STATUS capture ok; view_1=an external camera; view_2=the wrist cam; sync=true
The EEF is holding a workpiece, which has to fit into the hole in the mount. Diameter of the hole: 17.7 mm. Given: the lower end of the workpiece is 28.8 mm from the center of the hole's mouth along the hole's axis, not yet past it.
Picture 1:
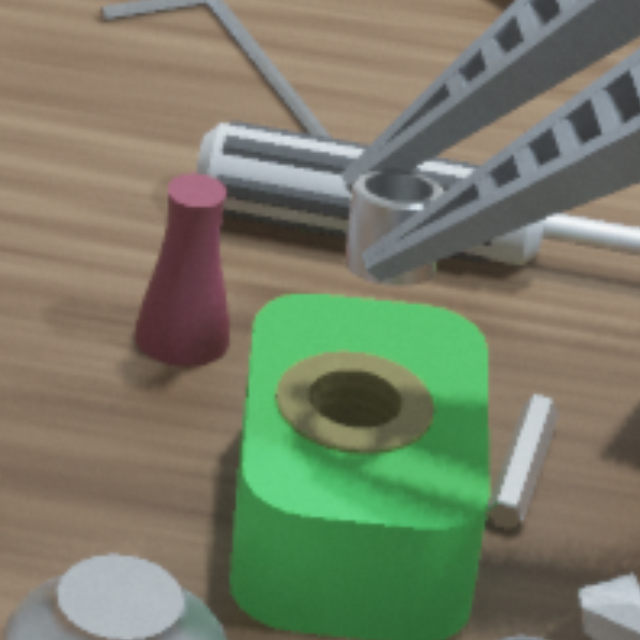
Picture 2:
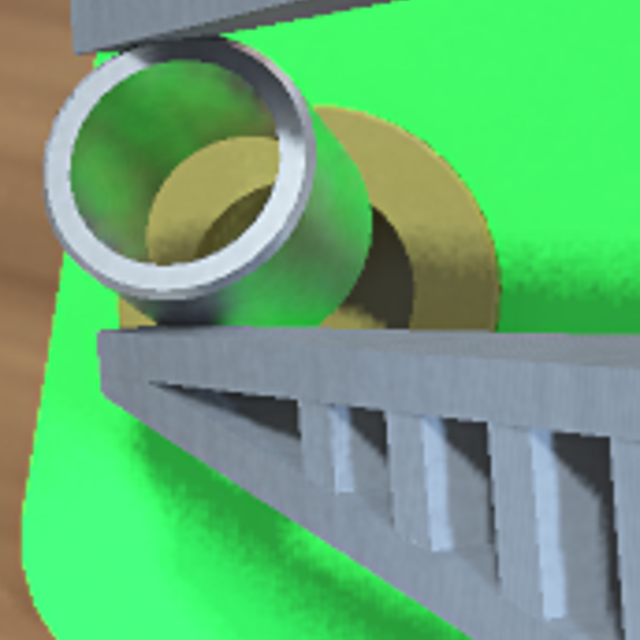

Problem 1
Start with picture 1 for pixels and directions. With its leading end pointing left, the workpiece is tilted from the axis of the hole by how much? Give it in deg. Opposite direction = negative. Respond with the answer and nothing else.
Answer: -1

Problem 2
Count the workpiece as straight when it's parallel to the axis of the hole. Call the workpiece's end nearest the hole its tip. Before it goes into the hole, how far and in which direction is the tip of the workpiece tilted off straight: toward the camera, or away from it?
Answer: 10° toward the camera

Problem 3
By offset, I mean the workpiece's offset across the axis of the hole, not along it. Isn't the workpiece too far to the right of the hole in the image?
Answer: Yes

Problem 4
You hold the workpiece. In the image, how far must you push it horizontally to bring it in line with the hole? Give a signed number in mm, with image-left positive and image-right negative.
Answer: +3.1 mm

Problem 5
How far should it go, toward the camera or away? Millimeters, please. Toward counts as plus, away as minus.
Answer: +3.3 mm

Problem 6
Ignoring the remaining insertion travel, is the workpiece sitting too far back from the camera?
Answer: Yes.
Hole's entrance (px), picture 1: (355, 398)
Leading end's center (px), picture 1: (390, 266)
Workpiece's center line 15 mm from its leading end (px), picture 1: (398, 192)
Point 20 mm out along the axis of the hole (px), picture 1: (366, 312)
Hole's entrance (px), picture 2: (298, 291)
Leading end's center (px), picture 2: (241, 229)
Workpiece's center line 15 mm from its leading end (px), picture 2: (177, 166)
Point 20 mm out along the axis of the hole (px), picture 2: (224, 276)
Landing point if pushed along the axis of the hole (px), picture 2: (346, 258)
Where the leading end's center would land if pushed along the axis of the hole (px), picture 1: (373, 390)
